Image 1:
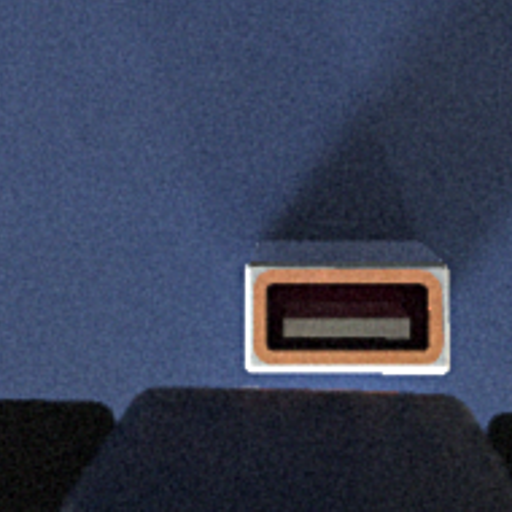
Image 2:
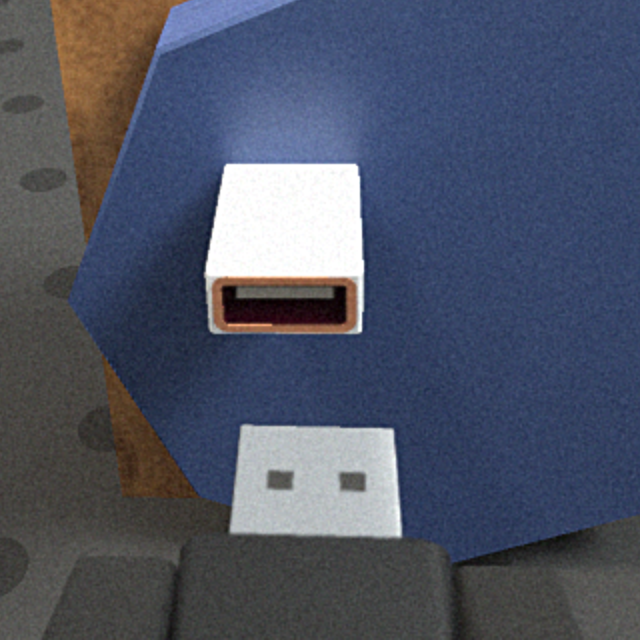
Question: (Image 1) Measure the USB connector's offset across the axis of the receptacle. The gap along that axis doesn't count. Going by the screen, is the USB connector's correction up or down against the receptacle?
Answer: The correction is up on the screen.

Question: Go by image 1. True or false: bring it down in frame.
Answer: False

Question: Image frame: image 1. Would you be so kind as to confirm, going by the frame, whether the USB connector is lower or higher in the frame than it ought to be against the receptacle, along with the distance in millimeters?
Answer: Lower, 4 mm

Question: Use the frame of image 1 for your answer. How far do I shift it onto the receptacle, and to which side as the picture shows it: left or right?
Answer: 4 mm to the right

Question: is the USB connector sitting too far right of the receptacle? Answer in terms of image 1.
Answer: no

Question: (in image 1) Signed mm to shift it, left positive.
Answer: -4 mm
